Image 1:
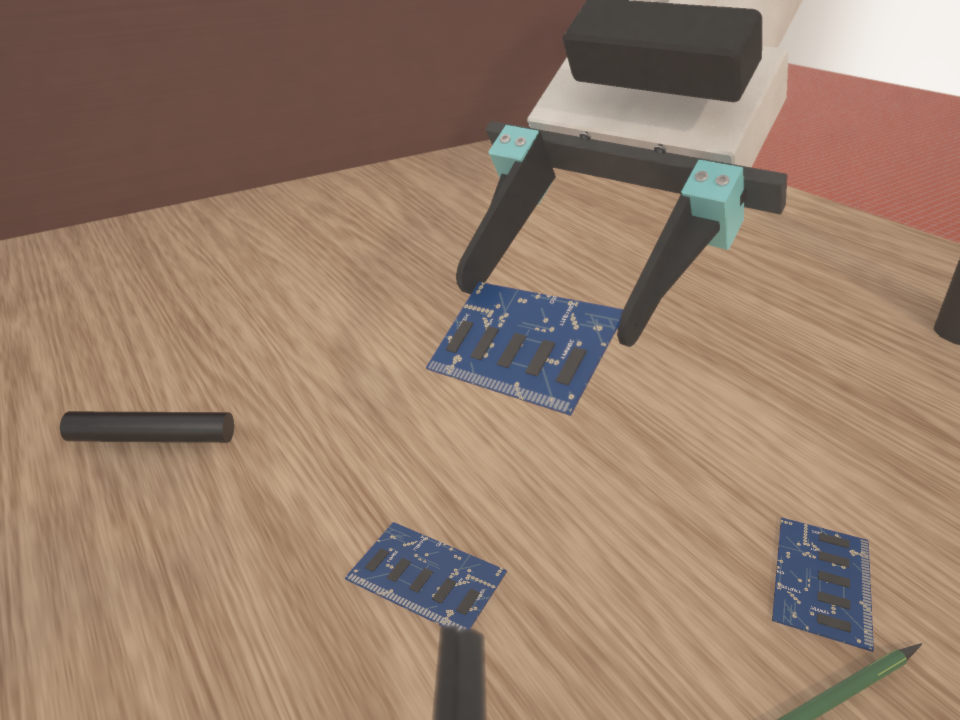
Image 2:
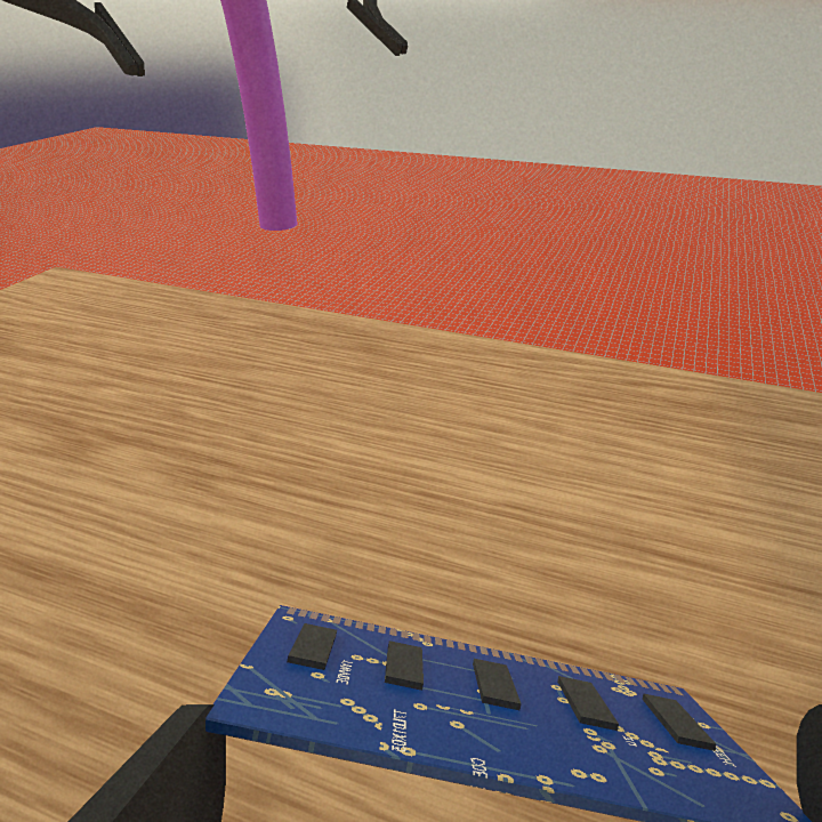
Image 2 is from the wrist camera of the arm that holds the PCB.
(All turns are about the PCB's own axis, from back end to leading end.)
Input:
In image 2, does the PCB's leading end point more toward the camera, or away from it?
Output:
away
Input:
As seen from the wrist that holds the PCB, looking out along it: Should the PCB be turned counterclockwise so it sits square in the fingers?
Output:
yes
